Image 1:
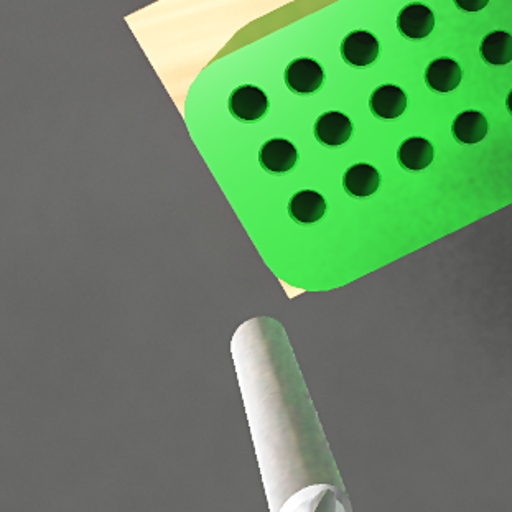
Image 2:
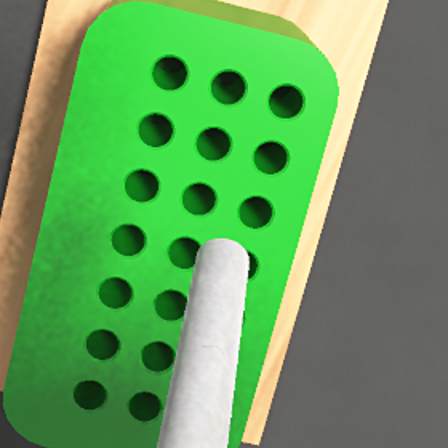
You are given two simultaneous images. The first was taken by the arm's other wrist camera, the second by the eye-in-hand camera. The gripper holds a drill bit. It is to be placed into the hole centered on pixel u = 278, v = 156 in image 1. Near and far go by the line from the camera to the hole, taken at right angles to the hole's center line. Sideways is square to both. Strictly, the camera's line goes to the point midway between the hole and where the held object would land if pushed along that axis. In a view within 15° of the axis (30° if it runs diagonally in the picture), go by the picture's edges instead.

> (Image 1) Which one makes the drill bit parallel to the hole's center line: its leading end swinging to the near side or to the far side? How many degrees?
9.5° to the near side
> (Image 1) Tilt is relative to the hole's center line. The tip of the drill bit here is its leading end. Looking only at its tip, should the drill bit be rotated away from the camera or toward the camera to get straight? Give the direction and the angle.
Toward the camera, 9.5°
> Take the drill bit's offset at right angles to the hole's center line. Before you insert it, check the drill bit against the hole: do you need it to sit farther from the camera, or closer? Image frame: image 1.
Farther
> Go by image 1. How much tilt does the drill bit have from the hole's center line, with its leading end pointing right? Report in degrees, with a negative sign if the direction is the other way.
-13.9
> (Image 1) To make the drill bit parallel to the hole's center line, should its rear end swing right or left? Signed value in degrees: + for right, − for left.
-13.9
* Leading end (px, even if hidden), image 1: [258, 340]
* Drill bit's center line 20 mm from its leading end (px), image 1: [284, 423]
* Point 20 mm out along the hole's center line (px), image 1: [263, 193]
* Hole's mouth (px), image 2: [228, 88]
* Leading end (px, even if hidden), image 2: [223, 256]
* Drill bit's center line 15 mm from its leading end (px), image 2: [209, 339]
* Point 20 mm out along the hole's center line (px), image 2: [232, 110]
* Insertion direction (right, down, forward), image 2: [-0.04, -0.20, 0.98]
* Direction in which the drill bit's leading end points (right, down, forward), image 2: [0.10, -0.45, 0.89]
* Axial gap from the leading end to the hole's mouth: 73 mm
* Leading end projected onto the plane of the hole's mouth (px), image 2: [210, 121]
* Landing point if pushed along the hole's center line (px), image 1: [316, 147]
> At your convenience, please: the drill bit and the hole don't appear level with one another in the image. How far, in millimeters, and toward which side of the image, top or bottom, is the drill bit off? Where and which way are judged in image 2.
Toward the bottom, 7 mm
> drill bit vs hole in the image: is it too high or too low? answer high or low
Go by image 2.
low
